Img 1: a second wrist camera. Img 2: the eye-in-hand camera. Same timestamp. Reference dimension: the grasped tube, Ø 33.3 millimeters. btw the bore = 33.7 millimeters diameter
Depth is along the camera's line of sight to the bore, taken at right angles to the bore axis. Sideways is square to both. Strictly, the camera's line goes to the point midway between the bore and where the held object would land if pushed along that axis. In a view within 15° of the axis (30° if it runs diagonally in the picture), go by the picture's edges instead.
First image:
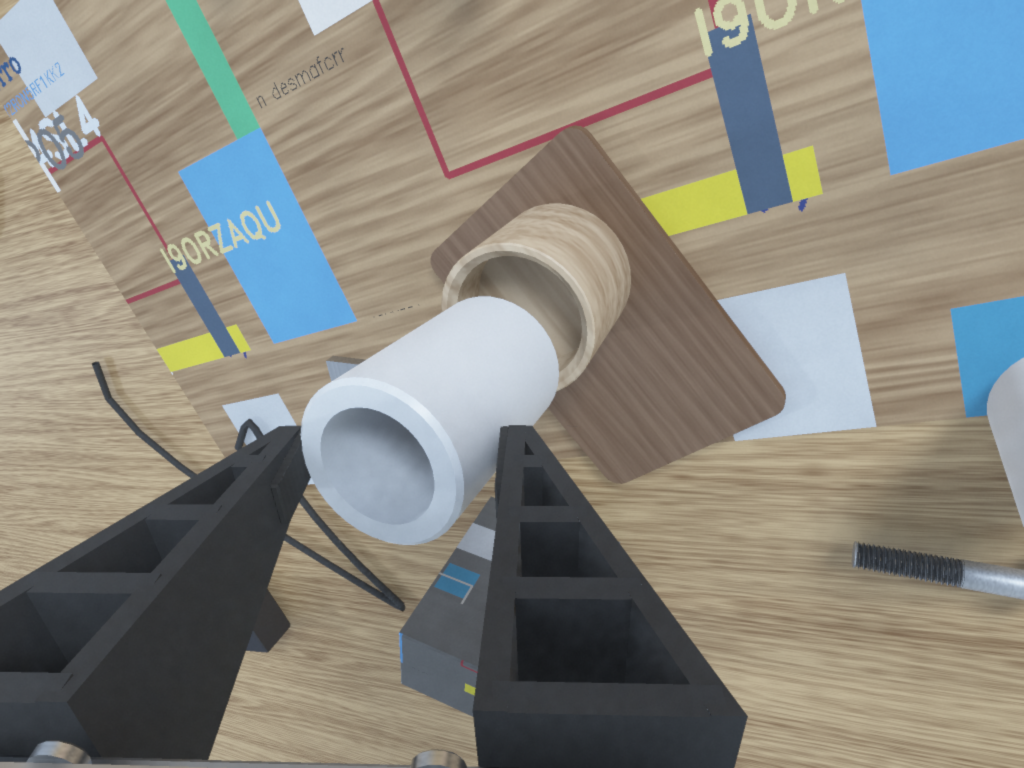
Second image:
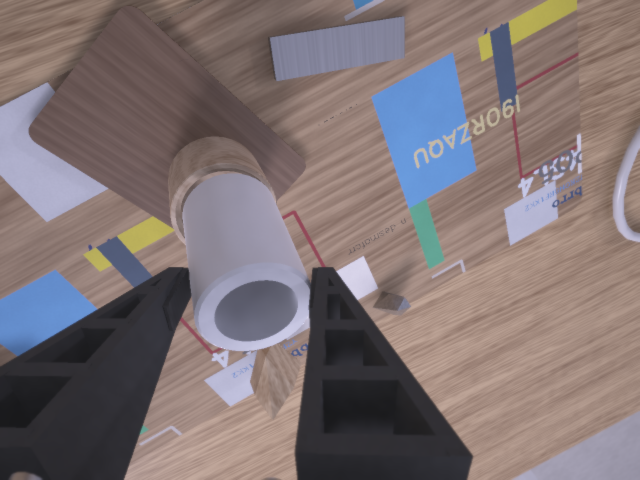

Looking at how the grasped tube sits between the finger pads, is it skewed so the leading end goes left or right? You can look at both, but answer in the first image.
right

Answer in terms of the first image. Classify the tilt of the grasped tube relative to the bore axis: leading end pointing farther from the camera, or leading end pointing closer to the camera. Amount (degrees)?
6° farther

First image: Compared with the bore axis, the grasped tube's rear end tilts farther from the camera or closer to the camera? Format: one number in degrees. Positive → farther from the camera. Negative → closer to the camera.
-6

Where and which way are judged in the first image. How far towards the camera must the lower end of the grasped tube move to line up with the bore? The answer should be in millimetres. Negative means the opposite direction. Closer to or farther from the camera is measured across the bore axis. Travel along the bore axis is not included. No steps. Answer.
4.6

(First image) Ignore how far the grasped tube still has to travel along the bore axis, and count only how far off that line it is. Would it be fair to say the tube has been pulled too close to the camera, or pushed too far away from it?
pushed
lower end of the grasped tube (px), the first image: [492, 364]
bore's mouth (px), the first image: [514, 324]
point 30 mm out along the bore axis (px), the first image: [459, 382]
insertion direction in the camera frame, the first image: [0.39, -0.49, 0.78]
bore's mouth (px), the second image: [226, 213]
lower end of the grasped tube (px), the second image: [230, 214]
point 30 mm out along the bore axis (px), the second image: [238, 252]
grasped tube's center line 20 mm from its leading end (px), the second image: [239, 247]
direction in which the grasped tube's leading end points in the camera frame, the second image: [-0.30, -0.58, 0.75]
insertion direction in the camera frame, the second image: [-0.31, -0.49, 0.82]
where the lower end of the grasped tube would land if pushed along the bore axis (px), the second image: [226, 201]
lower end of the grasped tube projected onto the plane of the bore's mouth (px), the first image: [512, 342]

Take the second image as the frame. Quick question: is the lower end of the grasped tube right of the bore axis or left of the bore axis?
right

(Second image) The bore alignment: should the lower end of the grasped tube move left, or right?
left
